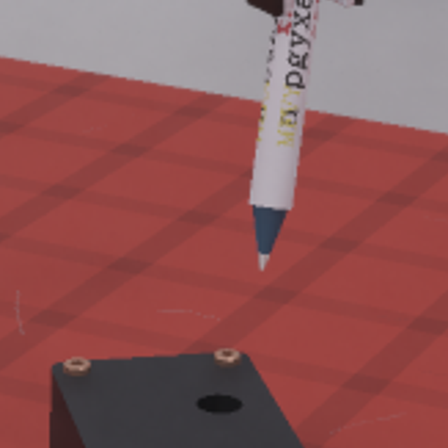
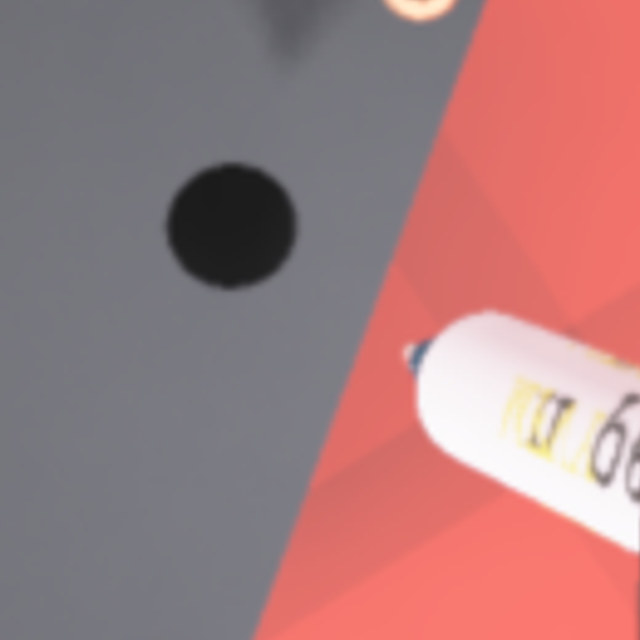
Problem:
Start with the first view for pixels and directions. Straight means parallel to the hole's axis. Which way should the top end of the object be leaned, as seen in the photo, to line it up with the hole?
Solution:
Left
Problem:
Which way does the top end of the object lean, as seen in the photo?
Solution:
Right
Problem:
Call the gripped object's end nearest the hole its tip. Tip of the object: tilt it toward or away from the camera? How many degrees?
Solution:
Away, 16°
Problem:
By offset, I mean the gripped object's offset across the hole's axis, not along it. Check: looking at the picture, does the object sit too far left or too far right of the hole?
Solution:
Too far right
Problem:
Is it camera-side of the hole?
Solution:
No.
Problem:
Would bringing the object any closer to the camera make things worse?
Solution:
No
